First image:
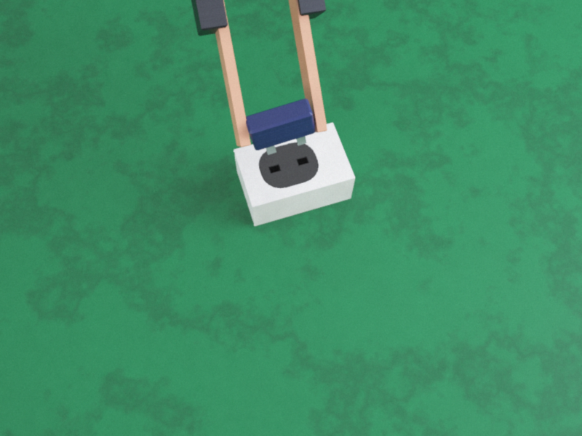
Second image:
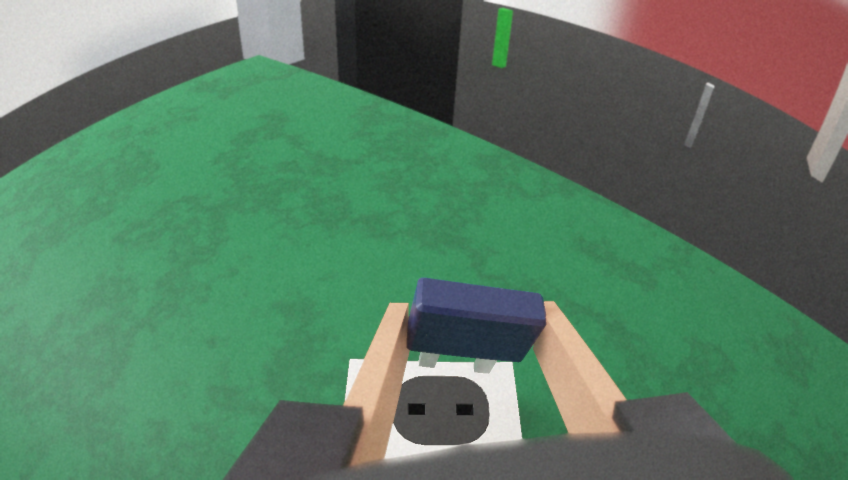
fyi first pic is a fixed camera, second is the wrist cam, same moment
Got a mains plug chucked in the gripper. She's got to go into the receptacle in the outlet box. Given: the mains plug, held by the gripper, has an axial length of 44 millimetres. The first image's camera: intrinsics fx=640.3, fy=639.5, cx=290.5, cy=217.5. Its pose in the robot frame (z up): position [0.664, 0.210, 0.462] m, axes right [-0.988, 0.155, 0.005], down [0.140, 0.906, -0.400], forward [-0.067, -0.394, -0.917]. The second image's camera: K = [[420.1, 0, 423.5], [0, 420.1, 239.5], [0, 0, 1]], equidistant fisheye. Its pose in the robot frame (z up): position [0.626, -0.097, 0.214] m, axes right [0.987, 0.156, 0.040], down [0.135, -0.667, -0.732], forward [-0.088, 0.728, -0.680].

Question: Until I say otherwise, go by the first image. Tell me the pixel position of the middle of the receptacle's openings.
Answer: (288, 164)
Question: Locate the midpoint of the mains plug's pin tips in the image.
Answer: (286, 147)
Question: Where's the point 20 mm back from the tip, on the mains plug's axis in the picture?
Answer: (282, 132)
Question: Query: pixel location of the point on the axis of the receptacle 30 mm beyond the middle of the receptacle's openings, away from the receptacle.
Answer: (288, 144)
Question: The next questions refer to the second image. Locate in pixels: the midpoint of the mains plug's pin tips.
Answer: (454, 366)
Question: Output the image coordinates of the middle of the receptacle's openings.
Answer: (441, 409)
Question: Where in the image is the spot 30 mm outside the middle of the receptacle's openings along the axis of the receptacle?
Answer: (446, 378)
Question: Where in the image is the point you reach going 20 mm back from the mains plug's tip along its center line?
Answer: (466, 339)
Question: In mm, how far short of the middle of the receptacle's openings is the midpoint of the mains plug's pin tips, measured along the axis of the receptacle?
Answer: 33.9 mm
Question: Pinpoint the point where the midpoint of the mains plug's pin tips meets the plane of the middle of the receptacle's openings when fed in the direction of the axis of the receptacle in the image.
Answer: (446, 402)
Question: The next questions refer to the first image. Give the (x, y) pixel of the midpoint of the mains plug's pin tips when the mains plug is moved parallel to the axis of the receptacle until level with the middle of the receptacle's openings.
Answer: (286, 169)
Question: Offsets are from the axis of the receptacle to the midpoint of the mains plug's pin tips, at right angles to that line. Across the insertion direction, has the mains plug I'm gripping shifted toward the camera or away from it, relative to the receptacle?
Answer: It has shifted toward the camera.
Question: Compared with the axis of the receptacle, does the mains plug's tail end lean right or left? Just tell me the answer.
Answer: left
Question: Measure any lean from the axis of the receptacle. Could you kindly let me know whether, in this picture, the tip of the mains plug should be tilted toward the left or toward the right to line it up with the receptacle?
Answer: The tip should be tilted toward the left.
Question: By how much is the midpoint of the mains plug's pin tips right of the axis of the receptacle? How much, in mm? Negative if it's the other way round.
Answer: -1.5
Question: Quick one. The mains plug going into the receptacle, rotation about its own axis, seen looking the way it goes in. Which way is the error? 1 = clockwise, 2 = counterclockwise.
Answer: 1
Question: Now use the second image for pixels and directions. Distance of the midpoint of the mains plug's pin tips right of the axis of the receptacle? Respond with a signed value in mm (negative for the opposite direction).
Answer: 1.9
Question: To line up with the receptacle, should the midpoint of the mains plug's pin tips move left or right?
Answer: left
